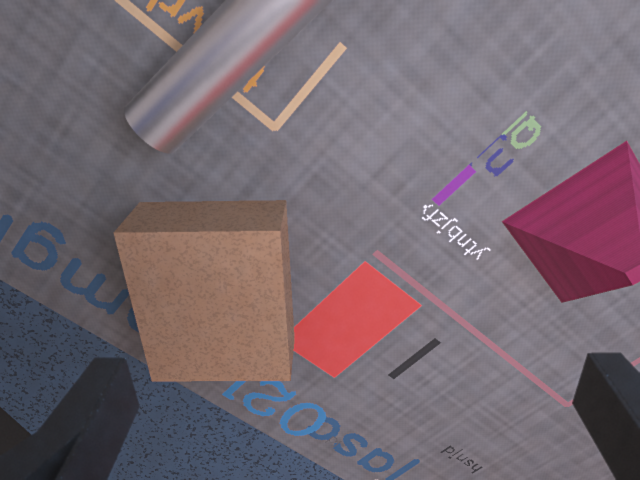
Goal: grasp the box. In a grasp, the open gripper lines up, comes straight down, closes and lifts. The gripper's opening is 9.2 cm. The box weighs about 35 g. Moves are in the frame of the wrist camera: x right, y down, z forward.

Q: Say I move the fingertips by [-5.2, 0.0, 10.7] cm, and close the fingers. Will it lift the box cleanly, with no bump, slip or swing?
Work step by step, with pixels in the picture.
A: Open fingertips: [108, 309] and [321, 307]
Their height above the table: 2.4 cm
Way in: clear.
The fingers overlap it by 0.5 cm from their tips.
Width at the pads: 6.3 cm
Once gripped, the pads press on it head-on.
Weight: about 35 g
Center of mass: [216, 293], 0.1 cm horizontally from the middle of where it's gripped
The pads can hold that.
Answer: Yes.

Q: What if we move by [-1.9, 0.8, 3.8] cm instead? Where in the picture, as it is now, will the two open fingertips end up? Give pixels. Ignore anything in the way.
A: [119, 370] and [439, 367]

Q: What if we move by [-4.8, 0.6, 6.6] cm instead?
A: [68, 343] and [333, 340]
